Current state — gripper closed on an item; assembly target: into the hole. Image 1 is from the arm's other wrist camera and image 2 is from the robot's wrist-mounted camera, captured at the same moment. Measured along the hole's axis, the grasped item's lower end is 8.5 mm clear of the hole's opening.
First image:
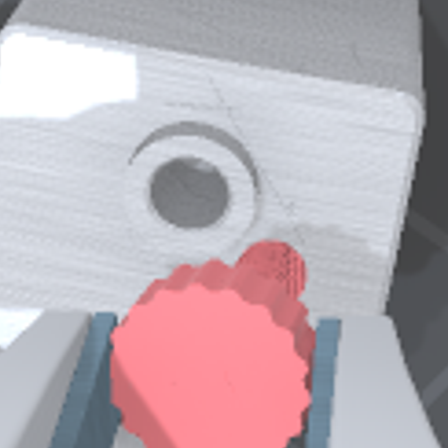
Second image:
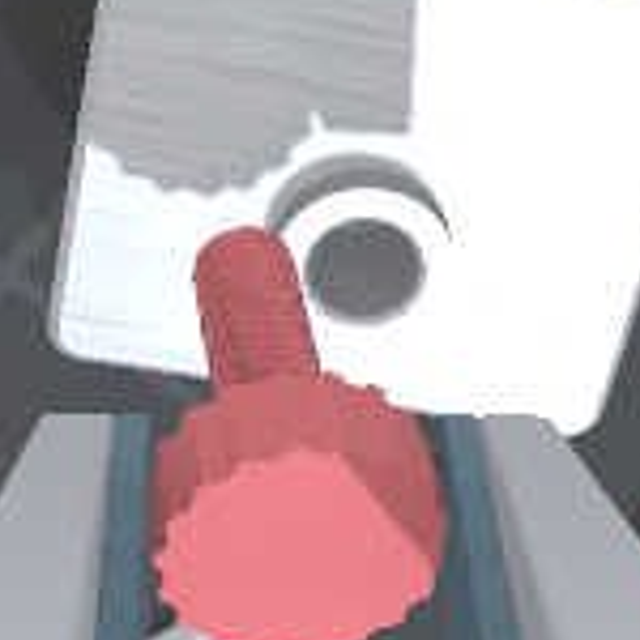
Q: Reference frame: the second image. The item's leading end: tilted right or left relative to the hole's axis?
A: left
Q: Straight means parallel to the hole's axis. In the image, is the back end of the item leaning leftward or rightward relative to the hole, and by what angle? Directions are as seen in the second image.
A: Rightward, 6°
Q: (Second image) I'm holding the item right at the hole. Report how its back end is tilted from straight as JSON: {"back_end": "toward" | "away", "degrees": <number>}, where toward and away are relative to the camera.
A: {"back_end": "away", "degrees": 10}
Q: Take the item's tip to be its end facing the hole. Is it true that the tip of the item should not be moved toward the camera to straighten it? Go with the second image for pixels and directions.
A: Yes
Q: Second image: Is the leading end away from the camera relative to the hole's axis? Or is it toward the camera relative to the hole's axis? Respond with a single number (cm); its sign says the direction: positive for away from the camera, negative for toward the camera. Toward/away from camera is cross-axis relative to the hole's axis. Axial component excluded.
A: -0.6
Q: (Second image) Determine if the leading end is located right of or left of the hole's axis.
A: left
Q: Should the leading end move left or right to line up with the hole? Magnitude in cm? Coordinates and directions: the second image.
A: right, 1.0 cm
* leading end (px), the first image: (272, 272)
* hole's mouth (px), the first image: (188, 196)
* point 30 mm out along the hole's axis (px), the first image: (151, 331)
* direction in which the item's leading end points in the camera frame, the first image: [0.12, -0.09, 0.99]
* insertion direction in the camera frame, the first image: [0.00, -0.26, 0.97]
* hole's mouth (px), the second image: (364, 273)
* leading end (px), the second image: (242, 266)
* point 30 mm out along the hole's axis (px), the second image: (391, 478)
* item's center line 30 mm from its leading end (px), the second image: (301, 545)
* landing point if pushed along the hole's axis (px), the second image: (242, 217)
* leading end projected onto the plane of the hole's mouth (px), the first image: (277, 236)
